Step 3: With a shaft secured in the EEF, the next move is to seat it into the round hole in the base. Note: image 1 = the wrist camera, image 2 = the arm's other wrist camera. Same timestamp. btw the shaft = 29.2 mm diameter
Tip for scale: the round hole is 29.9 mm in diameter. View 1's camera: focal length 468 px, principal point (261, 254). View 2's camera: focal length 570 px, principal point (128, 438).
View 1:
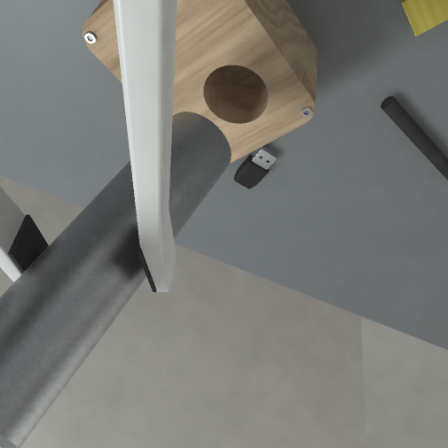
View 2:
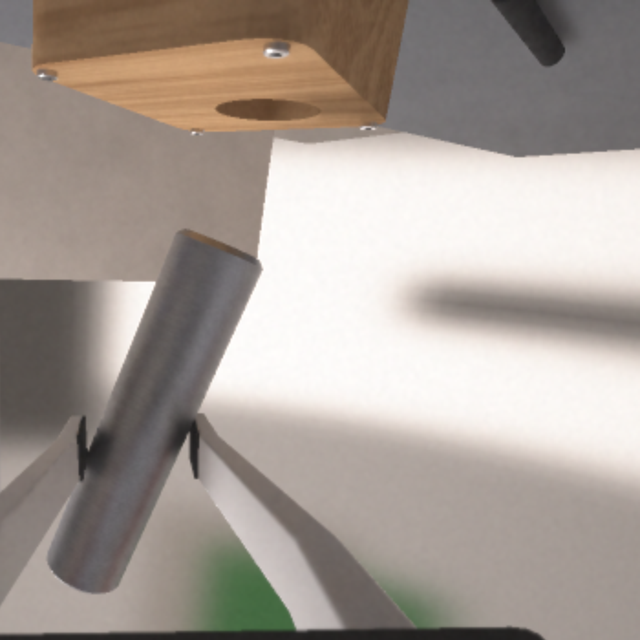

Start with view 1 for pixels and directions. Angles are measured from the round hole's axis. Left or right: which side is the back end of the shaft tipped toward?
Left

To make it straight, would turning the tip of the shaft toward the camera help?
No
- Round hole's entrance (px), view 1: (235, 95)
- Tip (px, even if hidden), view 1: (200, 141)
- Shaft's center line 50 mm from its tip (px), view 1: (131, 224)
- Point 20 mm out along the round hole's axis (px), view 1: (229, 121)
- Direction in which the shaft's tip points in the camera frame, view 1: [0.40, -0.71, 0.57]
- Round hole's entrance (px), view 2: (267, 110)
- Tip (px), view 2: (222, 244)
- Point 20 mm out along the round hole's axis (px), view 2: (257, 186)
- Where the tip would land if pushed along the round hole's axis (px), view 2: (237, 106)
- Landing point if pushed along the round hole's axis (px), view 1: (215, 90)

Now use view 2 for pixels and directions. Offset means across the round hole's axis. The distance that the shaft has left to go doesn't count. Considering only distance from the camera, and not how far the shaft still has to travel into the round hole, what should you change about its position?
Move it farther from the camera

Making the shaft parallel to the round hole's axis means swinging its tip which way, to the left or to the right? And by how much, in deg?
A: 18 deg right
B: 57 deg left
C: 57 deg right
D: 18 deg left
D

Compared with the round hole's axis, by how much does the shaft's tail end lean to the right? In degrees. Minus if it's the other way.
-18
